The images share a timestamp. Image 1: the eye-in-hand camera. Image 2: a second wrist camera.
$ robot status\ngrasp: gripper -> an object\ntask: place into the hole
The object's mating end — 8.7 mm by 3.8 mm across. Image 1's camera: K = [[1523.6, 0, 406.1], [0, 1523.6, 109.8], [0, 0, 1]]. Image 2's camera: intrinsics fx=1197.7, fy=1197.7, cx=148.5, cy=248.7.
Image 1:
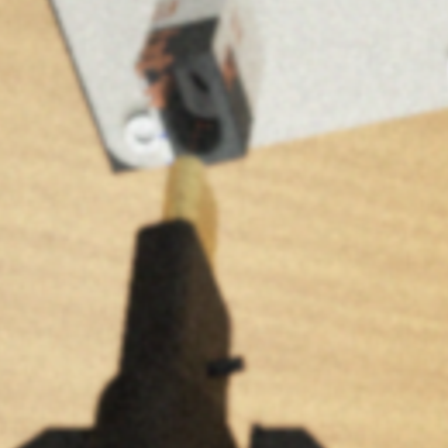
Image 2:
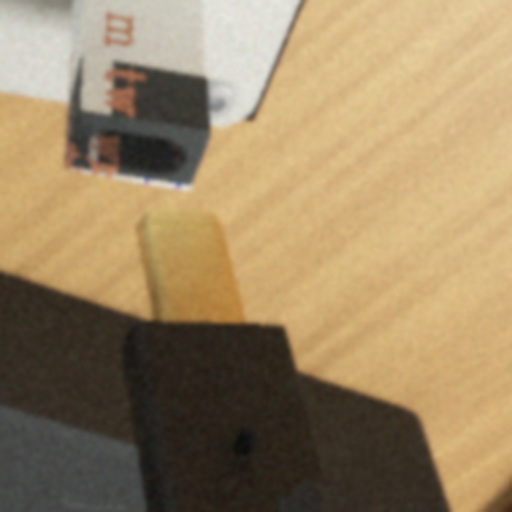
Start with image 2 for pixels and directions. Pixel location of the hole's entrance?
[136, 153]
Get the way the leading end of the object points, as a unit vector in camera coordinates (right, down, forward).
[-0.15, -0.76, 0.63]
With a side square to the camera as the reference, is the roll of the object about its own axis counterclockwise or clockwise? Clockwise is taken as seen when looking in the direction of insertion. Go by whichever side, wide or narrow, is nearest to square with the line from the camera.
Clockwise
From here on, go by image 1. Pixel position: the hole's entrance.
[191, 113]
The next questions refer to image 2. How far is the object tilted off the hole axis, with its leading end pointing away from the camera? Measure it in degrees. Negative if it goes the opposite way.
0
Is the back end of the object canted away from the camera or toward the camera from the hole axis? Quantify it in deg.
0 deg
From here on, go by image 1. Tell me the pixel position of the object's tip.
[193, 188]
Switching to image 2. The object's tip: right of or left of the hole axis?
Right
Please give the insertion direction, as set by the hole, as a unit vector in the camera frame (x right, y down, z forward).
[0.00, -0.77, 0.64]
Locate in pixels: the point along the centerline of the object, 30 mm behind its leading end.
[238, 500]
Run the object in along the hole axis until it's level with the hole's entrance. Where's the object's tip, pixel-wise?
[177, 160]
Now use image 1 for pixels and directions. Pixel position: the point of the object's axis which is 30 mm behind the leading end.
[173, 404]
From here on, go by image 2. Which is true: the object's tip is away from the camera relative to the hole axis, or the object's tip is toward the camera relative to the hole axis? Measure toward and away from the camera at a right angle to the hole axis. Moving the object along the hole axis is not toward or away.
Away
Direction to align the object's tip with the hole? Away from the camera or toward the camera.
Toward
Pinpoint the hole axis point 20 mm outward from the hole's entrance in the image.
[135, 312]
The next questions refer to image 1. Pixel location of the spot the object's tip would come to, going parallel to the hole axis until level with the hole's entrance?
[203, 147]
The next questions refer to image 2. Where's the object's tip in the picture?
[178, 223]
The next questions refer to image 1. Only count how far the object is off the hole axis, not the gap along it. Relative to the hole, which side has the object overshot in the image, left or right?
Right
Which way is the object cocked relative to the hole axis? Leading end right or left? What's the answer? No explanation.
Left
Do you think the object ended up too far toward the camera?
No
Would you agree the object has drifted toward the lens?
No
